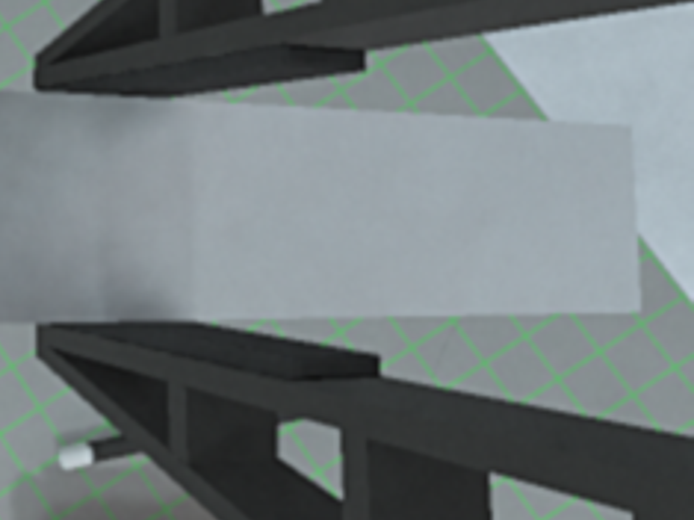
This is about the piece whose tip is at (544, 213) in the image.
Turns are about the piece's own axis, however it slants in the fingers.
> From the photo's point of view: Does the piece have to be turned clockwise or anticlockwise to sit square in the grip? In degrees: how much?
anticlockwise, 1.6°
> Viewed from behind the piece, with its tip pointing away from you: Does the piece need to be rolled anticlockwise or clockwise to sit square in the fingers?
anticlockwise
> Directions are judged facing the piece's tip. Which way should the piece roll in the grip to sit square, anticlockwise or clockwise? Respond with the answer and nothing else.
clockwise
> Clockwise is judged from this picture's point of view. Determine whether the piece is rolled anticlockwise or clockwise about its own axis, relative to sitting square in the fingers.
clockwise
